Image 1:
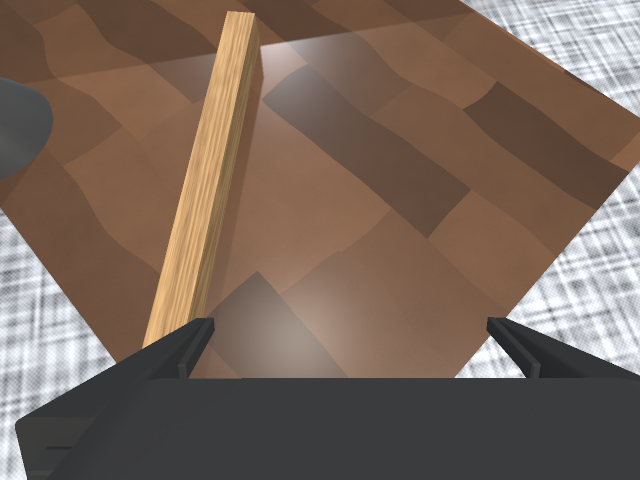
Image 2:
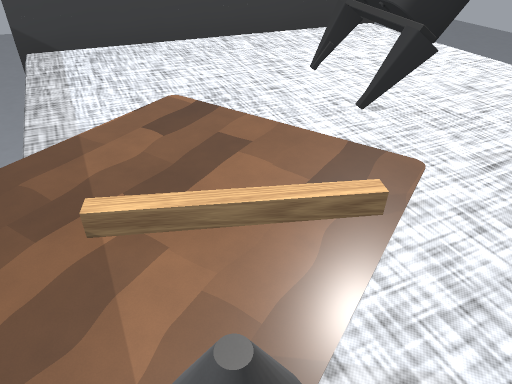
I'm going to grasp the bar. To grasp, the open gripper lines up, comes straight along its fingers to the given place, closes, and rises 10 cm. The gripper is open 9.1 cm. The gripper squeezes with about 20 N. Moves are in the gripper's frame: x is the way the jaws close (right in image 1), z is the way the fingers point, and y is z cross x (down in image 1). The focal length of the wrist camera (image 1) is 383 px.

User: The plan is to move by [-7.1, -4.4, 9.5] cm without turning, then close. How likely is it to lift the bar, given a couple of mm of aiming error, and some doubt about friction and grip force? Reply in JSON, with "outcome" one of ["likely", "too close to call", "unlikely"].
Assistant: {"outcome": "likely"}
